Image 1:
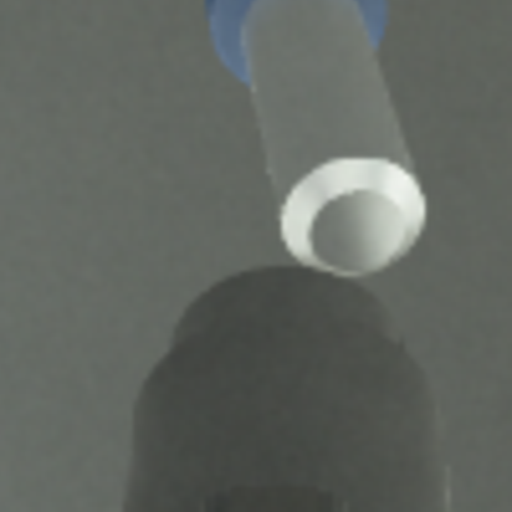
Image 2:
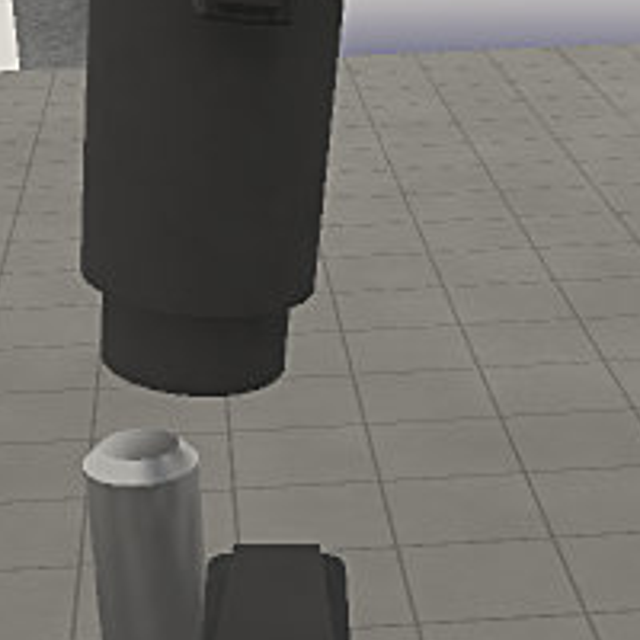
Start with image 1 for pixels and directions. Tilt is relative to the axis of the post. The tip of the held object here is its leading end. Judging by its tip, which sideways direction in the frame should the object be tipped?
Left

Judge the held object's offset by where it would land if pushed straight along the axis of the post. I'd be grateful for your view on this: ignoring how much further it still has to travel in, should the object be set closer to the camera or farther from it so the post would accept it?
closer

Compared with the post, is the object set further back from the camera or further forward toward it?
Further back

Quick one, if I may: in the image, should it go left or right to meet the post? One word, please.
right

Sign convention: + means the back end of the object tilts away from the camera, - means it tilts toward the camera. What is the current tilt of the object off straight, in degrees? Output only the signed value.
-3

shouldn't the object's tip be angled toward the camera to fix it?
yes
